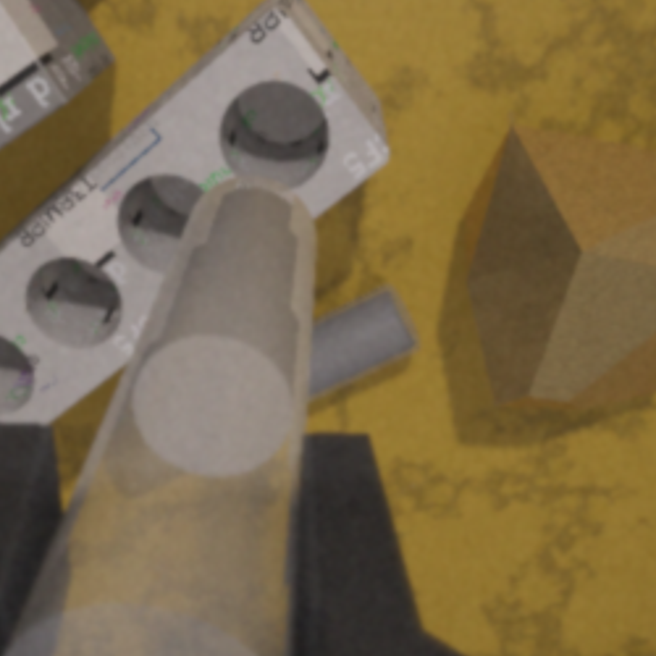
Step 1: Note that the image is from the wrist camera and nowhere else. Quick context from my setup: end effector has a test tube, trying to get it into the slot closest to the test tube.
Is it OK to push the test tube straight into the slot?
Yes. It's lined up and straight, so guide it straight in.
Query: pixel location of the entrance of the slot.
(274, 138)
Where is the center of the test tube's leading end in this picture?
(251, 238)
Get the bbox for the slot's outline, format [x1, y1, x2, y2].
[219, 80, 329, 192]
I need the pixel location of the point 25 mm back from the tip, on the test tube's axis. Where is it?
(237, 296)
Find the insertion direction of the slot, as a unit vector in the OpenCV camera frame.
[0.10, -0.50, 0.86]
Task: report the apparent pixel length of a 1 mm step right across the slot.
4.5
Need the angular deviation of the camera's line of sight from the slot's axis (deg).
14
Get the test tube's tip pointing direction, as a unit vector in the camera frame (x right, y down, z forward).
[0.10, -0.50, 0.86]
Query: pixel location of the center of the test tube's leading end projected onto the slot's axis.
(251, 234)
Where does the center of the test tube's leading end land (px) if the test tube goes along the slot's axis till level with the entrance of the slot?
(273, 141)
